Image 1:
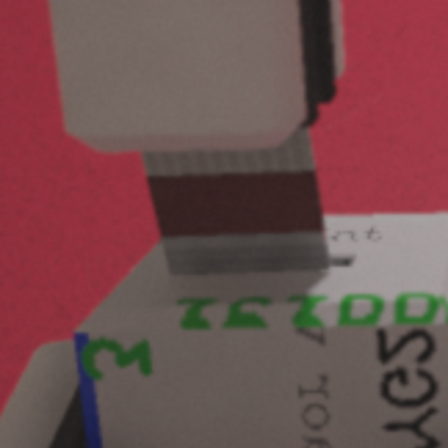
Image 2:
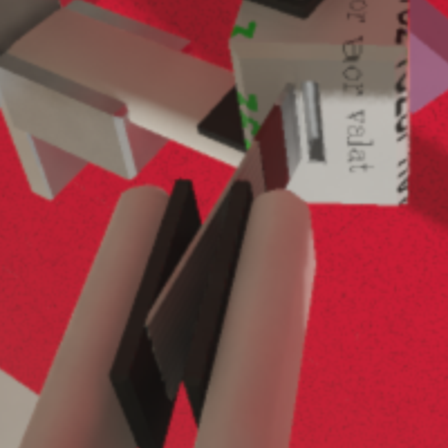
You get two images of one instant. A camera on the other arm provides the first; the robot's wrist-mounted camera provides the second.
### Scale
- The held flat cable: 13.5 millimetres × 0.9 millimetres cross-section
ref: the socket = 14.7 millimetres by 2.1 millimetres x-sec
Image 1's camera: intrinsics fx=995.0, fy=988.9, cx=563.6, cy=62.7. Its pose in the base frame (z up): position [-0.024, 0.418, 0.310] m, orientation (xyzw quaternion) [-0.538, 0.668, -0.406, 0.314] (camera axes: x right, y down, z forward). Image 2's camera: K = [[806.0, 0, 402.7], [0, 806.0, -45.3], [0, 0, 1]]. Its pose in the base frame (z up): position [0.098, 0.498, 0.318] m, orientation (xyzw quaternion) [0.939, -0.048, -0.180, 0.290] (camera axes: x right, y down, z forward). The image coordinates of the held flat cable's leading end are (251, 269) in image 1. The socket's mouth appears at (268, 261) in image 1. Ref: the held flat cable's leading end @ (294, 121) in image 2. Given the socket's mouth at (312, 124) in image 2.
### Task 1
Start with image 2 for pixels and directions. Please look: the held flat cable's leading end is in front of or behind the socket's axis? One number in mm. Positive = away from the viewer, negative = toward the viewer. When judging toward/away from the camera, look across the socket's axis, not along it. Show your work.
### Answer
Image 2: tip at (294, 121), socket at (312, 124)
Image 1: tip at (251, 269), socket at (268, 261)
Let g be the gap along the axis, d the offset away from image 2's camera, and s the offset to the right in image 2
s ≈ -2.4 mm
In image 2 it looks 0.0 mm out along the axis: 0.74 g + 0.68 d + 0.01 s = 0.0
In image 1 it looks -0.4 mm out along the axis: 0.92 g - 0.18 d + 0.34 s = -0.4
Solving: g = 0.4 mm, d = -0.4 mm
Answer: -0.4

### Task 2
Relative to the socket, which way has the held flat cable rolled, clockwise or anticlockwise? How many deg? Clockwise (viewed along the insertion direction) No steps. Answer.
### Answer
0°

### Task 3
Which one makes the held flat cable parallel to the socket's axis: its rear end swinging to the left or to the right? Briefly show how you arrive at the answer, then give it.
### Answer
Tip at (294, 121)
30 mm back along its center line: (177, 330)
If it were straight, that would be at (248, 344)
The difference has a component of 73.9 px to the left
At about 10.06 px/mm, that's 73.9 / 10.06 = 7.3 mm
Its rear end leans asin(7.3 / 30) = 14° that way, so its tip points to the right
Answer: right

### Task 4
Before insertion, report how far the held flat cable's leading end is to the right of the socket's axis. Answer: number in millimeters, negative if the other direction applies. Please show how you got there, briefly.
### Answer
Tip at (294, 121), socket at (312, 124)
Gap along the axis ≈ 0.4 mm
Pushed straight in, it lands at (295, 119)
Its miss has a component of 18.3 px to the left
Scale that way ≈ 7.66 px/mm
Offset = 18.3 / 7.66 = 2.4 mm
Answer: -2.4
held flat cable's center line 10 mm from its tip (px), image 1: (231, 171)
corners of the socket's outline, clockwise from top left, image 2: (300, 83), (317, 84), (324, 162), (308, 162)
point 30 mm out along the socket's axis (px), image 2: (272, 346)
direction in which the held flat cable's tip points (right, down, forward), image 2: [0.29, -0.54, 0.79]
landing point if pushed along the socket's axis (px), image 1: (251, 273)

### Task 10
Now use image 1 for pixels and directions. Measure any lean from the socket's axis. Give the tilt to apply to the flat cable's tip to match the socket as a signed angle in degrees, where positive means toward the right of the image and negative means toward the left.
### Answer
-5°

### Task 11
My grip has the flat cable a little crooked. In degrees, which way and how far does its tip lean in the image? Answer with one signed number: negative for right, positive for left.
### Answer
-5°

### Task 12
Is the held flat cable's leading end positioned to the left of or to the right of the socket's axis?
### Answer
left
